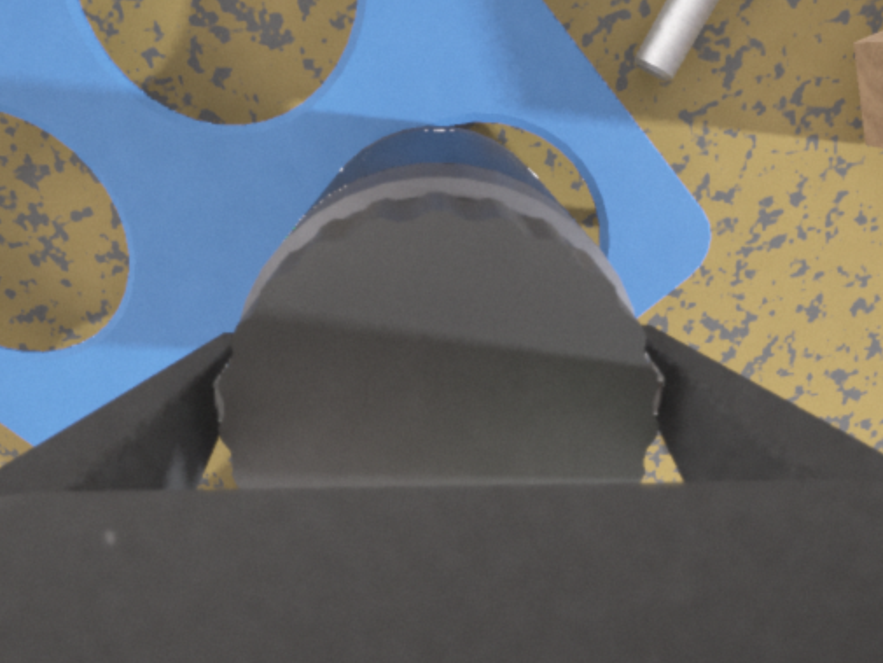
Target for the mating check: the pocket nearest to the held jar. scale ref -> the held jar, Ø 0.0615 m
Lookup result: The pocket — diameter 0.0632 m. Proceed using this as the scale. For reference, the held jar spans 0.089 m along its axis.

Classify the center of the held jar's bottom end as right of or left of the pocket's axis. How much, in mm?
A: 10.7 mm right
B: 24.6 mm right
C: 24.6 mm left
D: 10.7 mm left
D
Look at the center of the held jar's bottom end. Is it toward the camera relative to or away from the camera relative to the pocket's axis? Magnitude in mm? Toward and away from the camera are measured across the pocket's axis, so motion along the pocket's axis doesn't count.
1.9 mm toward
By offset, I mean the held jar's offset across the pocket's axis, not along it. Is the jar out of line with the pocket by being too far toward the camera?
Yes
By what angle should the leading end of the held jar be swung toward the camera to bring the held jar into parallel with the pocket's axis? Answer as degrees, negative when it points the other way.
0
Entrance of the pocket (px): (477, 253)
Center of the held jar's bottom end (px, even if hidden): (435, 253)
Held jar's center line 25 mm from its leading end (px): (435, 283)
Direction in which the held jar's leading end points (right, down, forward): [0.00, -0.44, 0.90]
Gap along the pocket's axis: 1.3 mm
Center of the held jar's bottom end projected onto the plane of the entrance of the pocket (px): (435, 252)
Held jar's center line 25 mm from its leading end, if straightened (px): (435, 283)
